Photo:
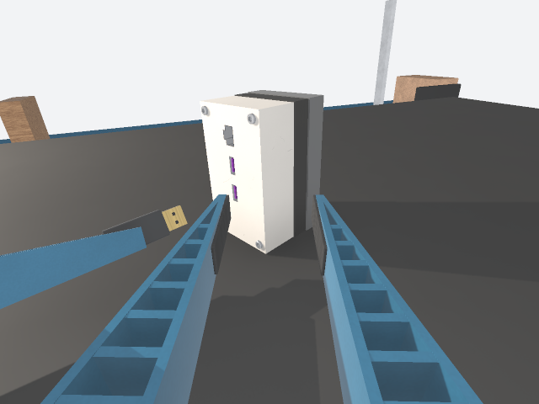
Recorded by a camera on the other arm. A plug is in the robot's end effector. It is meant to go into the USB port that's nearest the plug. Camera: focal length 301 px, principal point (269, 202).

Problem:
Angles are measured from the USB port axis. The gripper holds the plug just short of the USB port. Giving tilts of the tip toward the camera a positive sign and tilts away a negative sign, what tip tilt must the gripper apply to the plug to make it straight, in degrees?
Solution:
-5°
